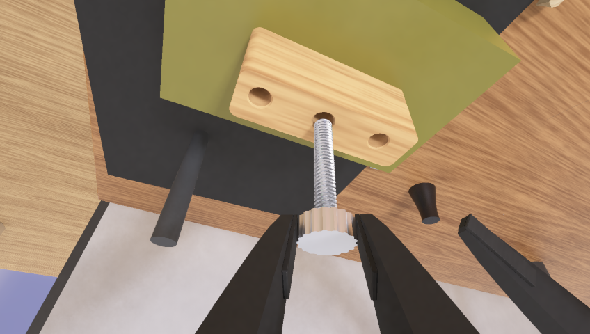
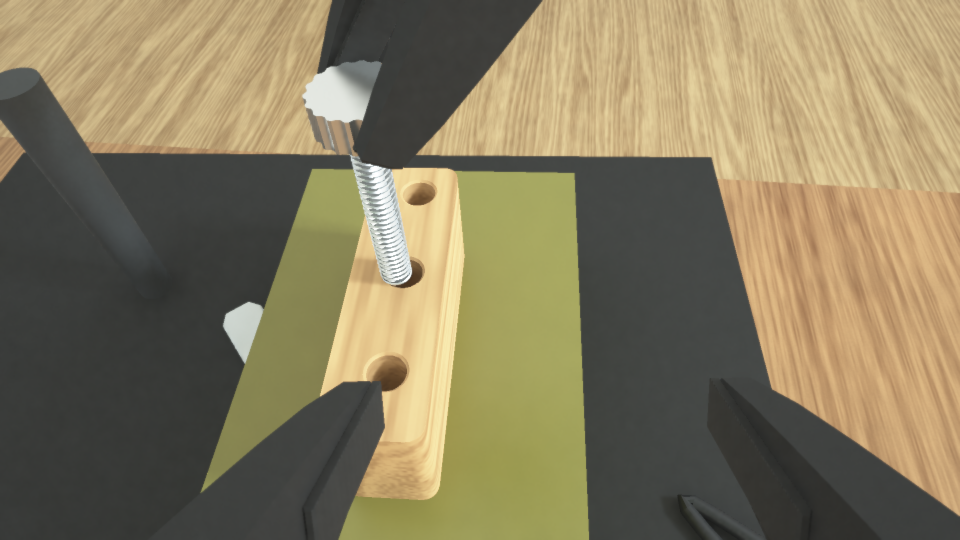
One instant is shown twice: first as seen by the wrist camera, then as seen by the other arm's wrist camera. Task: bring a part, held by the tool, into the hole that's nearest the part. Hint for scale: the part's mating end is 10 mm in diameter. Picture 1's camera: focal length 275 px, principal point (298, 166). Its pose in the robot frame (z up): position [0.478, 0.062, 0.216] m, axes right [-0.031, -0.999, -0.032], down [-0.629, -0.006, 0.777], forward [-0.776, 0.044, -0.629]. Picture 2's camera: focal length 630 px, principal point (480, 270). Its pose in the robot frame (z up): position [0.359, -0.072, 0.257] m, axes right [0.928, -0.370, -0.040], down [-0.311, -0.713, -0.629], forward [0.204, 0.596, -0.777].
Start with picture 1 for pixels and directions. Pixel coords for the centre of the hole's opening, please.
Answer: (323, 121)

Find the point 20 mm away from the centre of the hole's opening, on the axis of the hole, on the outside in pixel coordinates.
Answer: (324, 148)

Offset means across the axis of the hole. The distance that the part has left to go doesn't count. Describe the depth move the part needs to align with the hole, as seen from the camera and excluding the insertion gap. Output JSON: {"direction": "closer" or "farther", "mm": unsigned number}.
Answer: {"direction": "closer", "mm": 2}

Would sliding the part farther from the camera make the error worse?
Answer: Yes

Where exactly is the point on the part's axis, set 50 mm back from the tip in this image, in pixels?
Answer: (325, 203)

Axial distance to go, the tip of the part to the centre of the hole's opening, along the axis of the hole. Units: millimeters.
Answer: 0 mm

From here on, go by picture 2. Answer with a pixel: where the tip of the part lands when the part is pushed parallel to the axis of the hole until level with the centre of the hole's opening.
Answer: (396, 274)

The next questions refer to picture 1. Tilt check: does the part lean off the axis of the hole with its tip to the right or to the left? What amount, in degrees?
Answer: 0.0°

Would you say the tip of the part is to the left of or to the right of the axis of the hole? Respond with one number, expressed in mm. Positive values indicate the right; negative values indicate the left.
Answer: 0

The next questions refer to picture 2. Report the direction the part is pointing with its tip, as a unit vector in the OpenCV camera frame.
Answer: [0.04, 0.63, 0.78]

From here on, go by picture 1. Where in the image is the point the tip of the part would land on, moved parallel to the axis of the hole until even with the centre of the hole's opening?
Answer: (322, 124)

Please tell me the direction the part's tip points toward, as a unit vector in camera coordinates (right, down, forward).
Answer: [0.03, -0.78, 0.63]

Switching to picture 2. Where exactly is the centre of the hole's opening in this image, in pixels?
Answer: (404, 271)

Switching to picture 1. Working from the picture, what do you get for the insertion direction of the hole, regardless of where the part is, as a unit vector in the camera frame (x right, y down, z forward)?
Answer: [0.03, -0.78, 0.63]

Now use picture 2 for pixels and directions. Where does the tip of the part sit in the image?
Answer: (396, 273)

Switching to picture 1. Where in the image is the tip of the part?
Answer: (322, 125)

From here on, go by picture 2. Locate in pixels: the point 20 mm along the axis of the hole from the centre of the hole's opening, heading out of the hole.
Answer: (395, 229)

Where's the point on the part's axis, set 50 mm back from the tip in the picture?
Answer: (368, 151)

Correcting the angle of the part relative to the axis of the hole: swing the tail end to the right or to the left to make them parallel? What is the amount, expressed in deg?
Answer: 0.0°
